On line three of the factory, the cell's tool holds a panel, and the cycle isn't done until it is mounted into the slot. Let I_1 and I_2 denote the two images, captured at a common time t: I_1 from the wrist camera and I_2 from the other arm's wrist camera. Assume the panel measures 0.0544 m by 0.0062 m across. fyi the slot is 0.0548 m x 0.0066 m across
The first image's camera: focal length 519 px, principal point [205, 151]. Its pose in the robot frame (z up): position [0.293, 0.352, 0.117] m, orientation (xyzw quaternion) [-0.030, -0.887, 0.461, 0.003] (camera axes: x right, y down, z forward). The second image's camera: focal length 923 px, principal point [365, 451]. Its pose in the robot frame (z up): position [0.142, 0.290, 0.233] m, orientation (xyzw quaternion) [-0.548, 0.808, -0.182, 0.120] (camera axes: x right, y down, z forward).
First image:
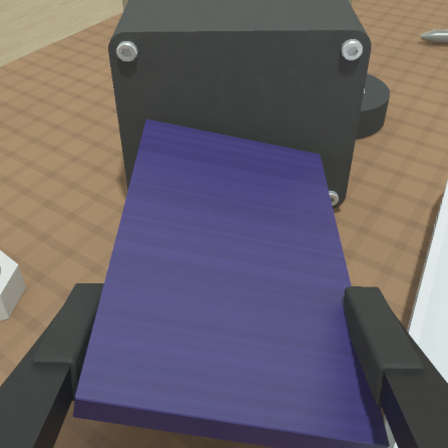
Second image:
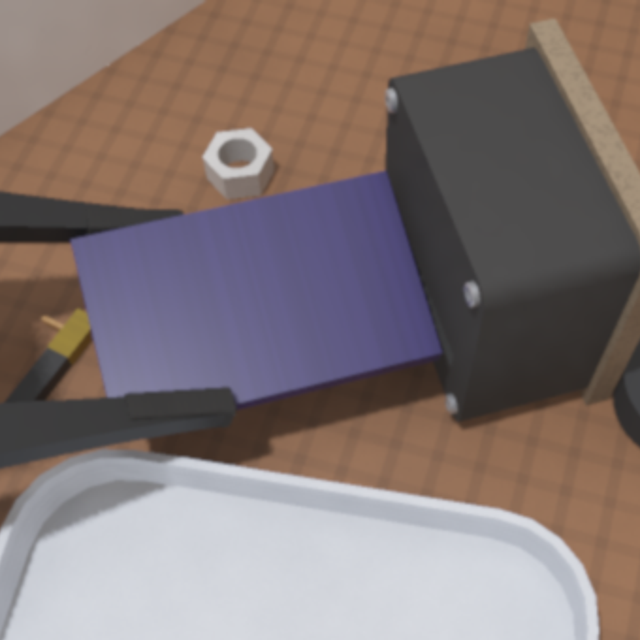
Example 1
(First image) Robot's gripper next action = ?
Turn the panel 13 degrees counterclockwise, as seen from its tail end. Shift the panel 9 mm to the far side. Then slide it straight in.

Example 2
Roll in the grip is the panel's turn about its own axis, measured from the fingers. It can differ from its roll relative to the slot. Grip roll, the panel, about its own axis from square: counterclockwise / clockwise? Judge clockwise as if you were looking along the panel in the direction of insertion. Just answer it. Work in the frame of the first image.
clockwise

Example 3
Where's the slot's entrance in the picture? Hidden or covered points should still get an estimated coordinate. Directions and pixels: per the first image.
[231, 162]

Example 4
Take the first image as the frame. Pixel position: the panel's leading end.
[231, 144]

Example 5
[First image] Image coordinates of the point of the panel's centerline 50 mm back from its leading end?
[232, 267]

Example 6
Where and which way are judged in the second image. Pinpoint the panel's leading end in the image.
[412, 264]

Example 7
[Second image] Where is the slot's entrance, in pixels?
[420, 280]

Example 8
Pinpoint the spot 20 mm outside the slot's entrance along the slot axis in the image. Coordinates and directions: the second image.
[352, 297]

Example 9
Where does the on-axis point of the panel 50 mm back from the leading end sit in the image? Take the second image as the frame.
[233, 306]

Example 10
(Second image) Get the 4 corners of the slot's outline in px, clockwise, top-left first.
[392, 199], [453, 354], [451, 367], [391, 214]

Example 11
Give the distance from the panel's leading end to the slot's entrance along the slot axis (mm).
3 mm

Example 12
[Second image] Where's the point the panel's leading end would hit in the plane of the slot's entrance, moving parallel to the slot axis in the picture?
[422, 261]

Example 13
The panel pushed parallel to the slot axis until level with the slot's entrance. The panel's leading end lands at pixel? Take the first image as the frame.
[231, 139]

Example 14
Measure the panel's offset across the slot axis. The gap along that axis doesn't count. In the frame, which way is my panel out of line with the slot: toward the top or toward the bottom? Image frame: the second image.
top

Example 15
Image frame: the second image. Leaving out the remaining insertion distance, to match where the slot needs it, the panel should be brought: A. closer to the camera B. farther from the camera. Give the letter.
B

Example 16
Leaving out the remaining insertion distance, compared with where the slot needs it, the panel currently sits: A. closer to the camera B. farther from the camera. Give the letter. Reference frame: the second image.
A
